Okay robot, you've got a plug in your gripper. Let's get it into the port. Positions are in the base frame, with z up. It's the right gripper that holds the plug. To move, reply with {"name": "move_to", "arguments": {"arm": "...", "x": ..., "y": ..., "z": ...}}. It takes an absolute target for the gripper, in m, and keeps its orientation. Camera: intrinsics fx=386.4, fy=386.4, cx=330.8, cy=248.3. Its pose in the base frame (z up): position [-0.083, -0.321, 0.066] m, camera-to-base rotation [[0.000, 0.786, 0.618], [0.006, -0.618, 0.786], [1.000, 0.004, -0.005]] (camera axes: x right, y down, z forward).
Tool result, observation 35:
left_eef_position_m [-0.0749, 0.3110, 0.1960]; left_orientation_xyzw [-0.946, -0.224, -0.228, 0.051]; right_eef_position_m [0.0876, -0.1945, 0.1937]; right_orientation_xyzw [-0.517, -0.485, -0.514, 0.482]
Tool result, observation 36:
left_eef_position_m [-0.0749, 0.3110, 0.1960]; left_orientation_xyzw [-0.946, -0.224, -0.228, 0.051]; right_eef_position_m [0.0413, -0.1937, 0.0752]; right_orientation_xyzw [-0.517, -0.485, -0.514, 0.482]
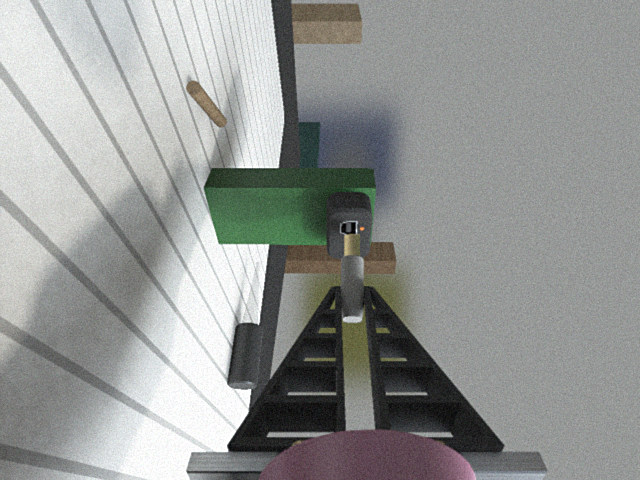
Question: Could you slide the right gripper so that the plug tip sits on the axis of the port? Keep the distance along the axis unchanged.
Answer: {"name": "move_to", "arguments": {"arm": "right", "x": 0.0417, "y": -0.1937, "z": 0.0738}}

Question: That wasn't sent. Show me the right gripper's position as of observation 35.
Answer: [0.0876, -0.1945, 0.1937]
